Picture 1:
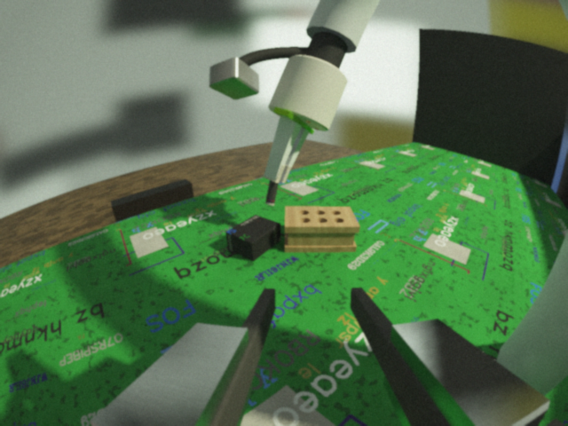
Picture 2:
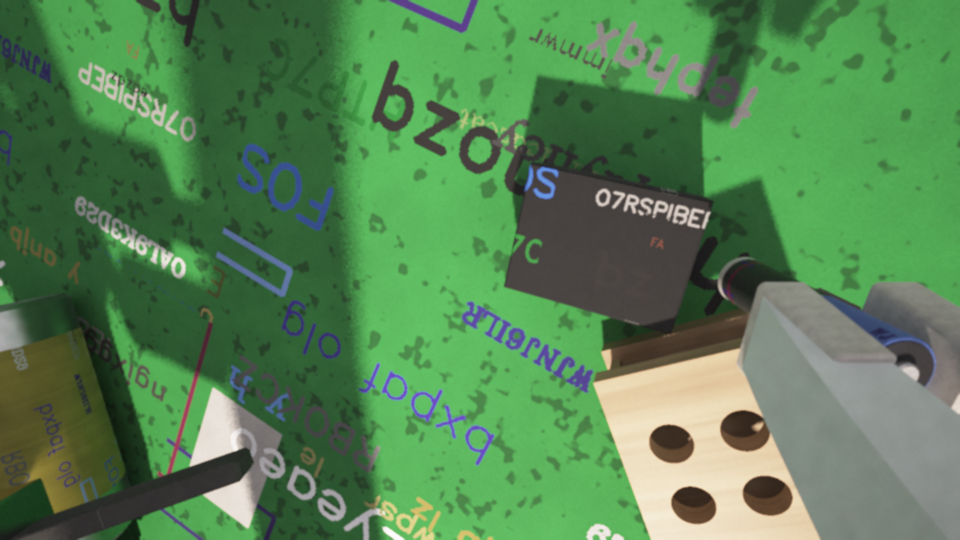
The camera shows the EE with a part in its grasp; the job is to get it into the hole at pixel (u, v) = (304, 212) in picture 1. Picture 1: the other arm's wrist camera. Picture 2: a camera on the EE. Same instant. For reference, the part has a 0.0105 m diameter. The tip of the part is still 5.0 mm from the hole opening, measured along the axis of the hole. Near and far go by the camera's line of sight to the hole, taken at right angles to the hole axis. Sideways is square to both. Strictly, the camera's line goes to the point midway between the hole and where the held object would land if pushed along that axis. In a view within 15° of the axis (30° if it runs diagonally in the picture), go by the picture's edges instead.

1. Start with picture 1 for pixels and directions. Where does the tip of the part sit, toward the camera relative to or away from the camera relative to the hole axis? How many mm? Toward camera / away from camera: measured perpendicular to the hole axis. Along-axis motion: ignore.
away, 10.0 mm
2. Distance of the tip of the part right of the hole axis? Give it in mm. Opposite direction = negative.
-38.2
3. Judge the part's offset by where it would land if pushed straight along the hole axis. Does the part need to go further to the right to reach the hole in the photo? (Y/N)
Y
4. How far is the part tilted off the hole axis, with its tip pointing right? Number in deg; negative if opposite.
-11
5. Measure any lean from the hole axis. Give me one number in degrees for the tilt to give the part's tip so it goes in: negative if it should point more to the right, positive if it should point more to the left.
-11°
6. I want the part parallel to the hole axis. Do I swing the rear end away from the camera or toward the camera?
toward
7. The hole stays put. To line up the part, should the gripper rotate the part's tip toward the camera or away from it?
Rotate the tip 15° away from the camera.
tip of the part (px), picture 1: (269, 204)
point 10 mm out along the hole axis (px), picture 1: (304, 204)
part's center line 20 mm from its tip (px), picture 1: (273, 187)
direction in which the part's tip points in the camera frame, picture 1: [-0.20, 0.96, 0.18]
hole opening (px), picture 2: (744, 431)
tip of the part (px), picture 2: (740, 279)
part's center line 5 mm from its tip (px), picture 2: (752, 285)
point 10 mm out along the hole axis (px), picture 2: (752, 452)
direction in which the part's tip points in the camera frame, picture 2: [0.00, -0.28, 0.96]
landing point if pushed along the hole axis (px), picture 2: (736, 274)
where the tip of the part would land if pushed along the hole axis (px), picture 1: (269, 208)
